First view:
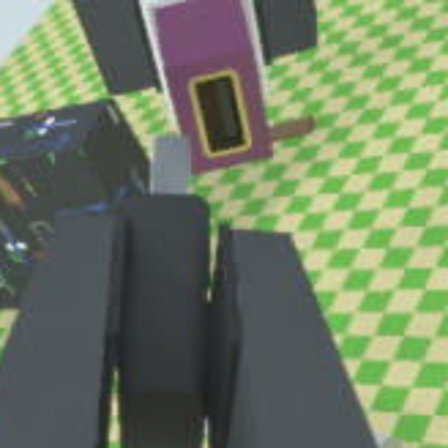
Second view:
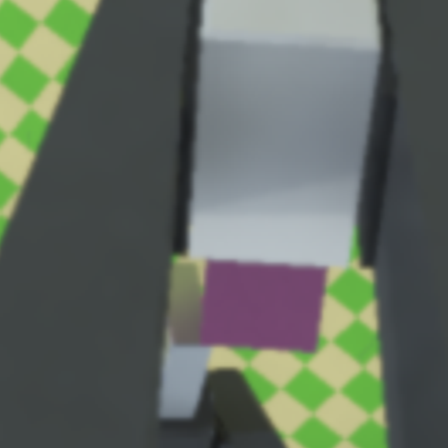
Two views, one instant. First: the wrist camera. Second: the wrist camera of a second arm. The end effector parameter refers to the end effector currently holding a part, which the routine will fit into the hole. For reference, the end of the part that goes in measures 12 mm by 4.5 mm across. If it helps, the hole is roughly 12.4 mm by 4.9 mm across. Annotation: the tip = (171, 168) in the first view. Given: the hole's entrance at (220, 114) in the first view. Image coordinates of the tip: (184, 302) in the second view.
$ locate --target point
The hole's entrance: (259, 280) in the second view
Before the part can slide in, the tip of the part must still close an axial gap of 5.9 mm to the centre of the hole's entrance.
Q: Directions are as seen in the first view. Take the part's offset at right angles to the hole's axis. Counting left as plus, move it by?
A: -7 mm
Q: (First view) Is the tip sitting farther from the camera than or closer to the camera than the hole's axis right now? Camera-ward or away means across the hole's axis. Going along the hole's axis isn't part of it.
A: farther
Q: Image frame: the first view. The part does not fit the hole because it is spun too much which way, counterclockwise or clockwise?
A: clockwise
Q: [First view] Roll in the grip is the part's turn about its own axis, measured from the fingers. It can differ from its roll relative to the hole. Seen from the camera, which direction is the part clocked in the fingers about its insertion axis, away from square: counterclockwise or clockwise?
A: counterclockwise
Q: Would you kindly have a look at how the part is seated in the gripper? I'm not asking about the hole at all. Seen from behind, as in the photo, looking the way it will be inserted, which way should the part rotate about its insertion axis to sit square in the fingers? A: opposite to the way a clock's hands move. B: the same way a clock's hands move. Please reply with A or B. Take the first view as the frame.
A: B
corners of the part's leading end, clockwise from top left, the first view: (153, 133), (189, 133), (189, 201), (155, 201)
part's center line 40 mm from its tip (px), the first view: (160, 425)
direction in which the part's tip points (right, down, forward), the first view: [0.08, -0.75, 0.65]
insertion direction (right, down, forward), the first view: [-0.05, -0.73, 0.68]
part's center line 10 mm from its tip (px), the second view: (168, 364)
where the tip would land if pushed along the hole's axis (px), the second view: (187, 262)
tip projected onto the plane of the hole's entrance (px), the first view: (167, 138)
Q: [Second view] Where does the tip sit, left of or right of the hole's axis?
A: left
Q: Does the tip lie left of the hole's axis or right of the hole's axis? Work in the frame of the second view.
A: left
